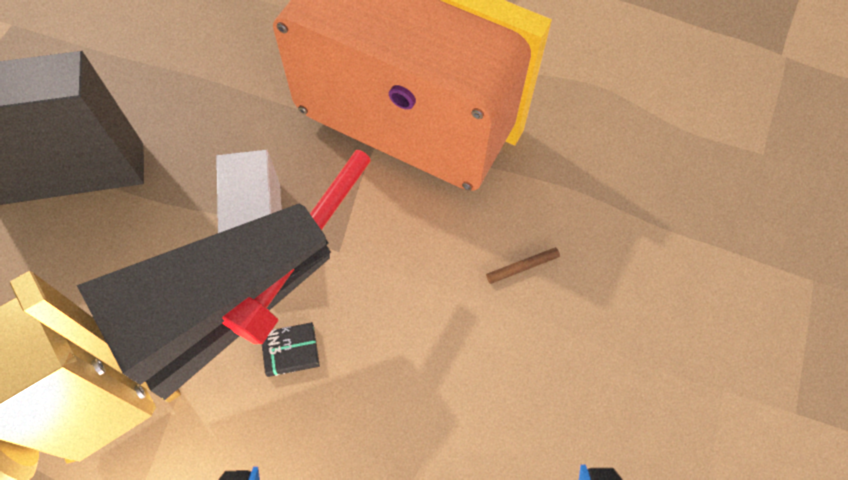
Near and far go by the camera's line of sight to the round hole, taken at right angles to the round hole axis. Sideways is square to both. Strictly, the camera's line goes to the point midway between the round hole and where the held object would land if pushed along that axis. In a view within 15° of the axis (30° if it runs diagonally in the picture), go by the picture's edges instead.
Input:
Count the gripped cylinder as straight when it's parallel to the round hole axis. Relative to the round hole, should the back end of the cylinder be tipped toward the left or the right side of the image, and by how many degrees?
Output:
Toward the right side, 2 degrees
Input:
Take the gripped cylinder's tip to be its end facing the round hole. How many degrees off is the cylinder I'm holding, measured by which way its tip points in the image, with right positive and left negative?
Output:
2°
